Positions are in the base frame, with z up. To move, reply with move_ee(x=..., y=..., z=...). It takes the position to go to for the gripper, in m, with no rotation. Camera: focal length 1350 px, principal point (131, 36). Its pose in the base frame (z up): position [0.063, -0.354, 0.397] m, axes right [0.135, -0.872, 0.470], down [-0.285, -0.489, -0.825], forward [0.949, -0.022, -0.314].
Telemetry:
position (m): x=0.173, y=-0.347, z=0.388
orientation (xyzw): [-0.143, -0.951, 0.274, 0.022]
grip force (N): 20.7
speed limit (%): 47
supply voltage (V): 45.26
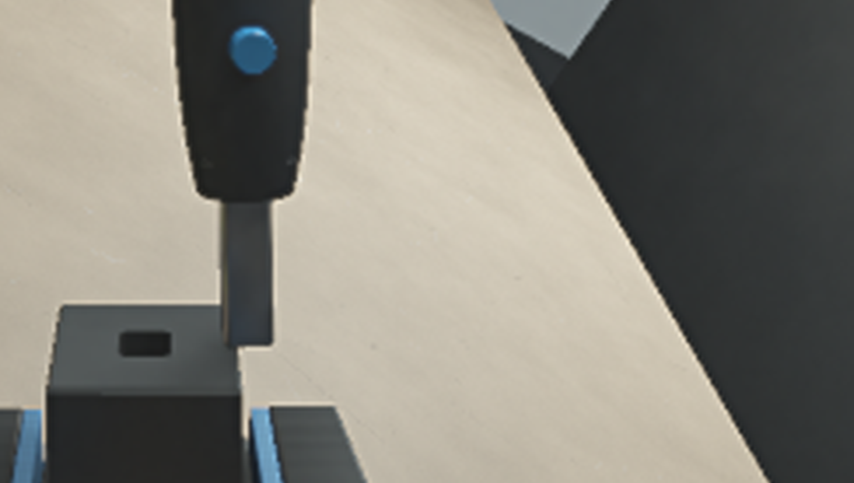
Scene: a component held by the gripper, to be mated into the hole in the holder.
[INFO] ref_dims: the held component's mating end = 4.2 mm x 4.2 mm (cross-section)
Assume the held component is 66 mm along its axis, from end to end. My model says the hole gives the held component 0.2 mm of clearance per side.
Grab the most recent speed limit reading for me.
47%
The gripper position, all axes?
x=0.173, y=-0.347, z=0.388
